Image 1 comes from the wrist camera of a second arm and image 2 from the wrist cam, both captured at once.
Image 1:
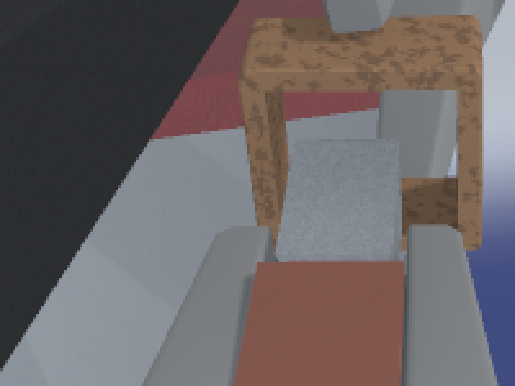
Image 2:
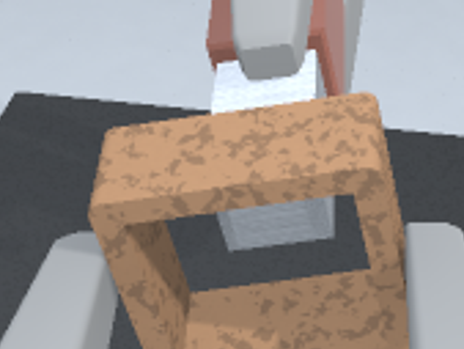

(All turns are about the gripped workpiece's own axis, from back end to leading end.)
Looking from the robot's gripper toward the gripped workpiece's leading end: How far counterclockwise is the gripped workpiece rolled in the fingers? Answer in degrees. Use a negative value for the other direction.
8
